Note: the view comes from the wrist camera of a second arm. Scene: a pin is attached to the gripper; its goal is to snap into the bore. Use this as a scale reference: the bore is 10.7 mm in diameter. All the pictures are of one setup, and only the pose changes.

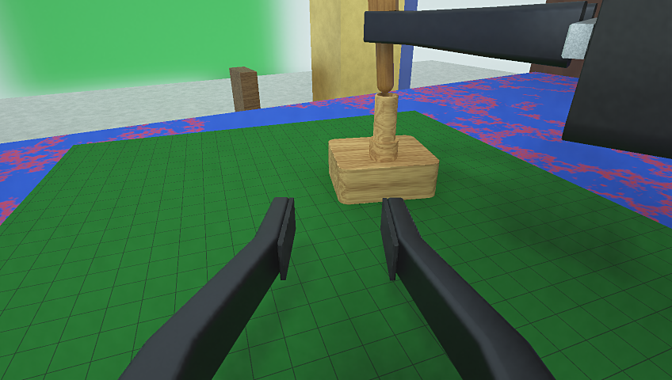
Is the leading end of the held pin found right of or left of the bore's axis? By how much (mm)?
0.8 mm left
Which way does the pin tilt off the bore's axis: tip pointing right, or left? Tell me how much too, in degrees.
5° right
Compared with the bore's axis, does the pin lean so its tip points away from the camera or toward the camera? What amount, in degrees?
3° toward
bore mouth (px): (386, 94)
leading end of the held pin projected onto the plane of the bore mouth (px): (385, 93)

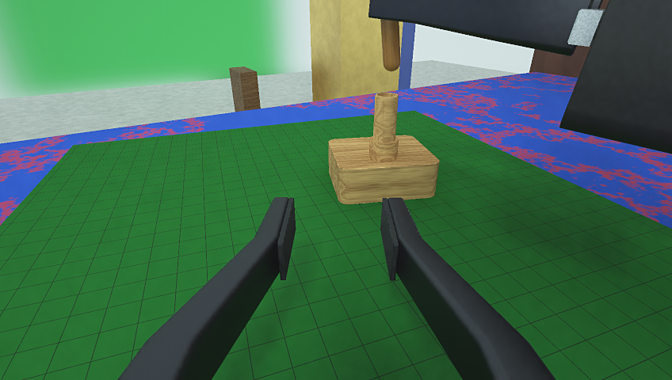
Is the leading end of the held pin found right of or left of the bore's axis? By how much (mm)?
2.2 mm right
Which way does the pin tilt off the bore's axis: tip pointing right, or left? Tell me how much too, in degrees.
7° right
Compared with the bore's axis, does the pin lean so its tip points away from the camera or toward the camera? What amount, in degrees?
1° toward
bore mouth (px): (386, 94)
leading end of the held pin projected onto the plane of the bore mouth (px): (390, 93)

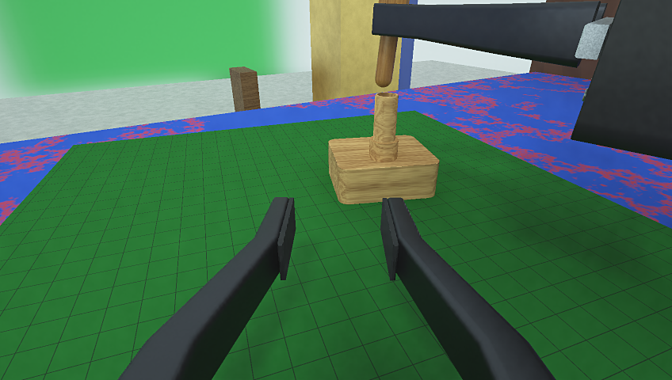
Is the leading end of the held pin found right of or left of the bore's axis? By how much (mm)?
2.8 mm left
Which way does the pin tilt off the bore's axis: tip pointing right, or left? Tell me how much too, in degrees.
5° left
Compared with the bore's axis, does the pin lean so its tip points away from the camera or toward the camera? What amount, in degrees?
4° toward
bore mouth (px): (386, 94)
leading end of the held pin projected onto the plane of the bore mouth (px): (381, 93)

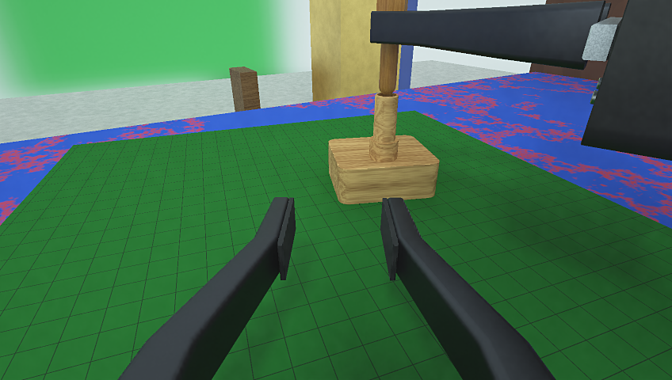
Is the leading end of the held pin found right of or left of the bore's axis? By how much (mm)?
0.0 mm
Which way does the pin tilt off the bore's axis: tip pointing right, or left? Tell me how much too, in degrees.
0°
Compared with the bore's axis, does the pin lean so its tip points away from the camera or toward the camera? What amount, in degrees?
0°
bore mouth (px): (386, 94)
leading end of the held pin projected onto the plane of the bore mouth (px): (386, 94)

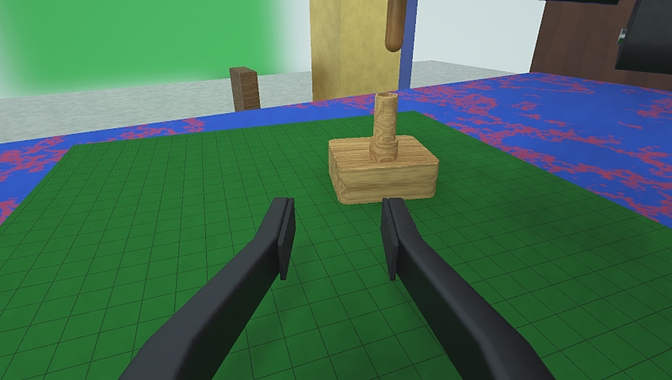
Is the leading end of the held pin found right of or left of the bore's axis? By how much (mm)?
2.0 mm right
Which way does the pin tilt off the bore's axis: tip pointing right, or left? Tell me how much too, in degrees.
1° left
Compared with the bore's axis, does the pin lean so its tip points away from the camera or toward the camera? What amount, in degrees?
2° toward
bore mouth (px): (386, 94)
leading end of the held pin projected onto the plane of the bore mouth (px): (390, 95)
